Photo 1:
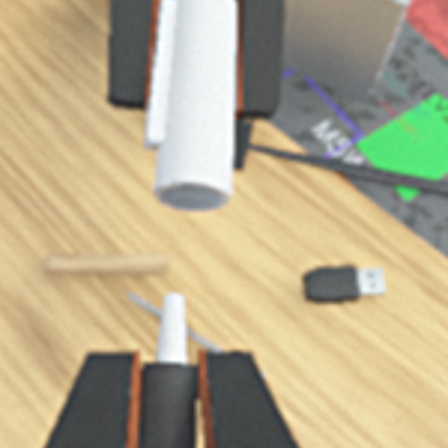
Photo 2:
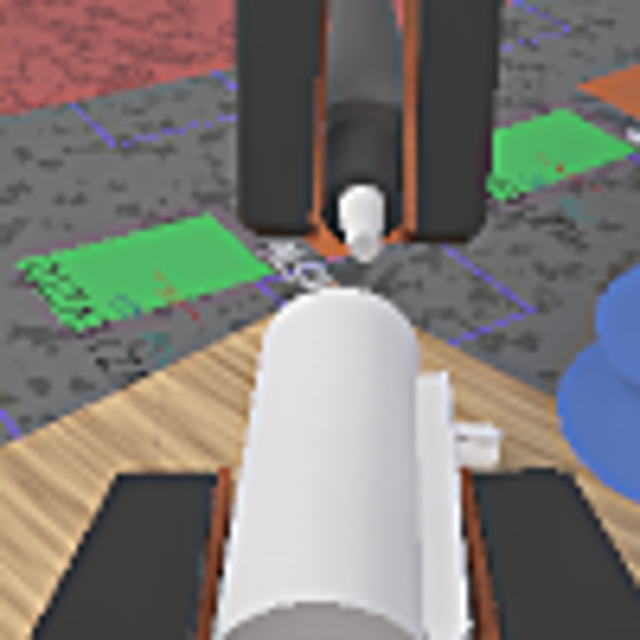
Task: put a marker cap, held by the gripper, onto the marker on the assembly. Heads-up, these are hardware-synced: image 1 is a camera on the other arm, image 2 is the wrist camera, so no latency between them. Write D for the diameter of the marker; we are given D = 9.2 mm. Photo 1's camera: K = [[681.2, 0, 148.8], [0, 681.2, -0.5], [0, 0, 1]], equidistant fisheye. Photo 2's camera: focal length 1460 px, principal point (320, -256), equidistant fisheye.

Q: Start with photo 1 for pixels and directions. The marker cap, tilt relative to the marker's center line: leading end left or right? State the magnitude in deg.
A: Left, 2°
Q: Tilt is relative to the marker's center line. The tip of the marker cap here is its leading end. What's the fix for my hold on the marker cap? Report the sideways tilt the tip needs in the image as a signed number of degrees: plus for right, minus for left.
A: 2°
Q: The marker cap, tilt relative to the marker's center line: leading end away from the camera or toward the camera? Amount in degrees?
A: Toward, 3°
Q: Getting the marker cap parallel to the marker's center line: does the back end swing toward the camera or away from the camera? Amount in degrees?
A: Toward, 3°
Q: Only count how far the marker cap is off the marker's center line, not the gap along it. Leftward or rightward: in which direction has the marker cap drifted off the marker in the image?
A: Rightward
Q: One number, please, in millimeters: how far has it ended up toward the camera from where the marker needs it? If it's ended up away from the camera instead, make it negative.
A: -2.7 mm
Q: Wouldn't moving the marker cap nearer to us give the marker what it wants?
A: Yes
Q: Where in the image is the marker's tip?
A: (174, 296)
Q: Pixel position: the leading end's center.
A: (191, 198)
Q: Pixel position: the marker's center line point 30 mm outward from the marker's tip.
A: (182, 121)
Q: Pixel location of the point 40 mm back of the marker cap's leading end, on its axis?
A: (203, 9)
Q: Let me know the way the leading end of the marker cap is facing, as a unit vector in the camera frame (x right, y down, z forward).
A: [-0.09, 0.76, -0.64]
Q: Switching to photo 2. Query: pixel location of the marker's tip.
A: (364, 247)
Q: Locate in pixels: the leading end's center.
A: (340, 355)
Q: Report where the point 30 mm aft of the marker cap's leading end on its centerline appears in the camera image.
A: (327, 577)
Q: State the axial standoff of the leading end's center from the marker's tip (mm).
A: 17.2 mm
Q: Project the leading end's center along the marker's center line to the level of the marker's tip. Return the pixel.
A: (338, 273)
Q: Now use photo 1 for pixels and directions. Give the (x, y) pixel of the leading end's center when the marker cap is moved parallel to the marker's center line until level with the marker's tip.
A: (187, 301)
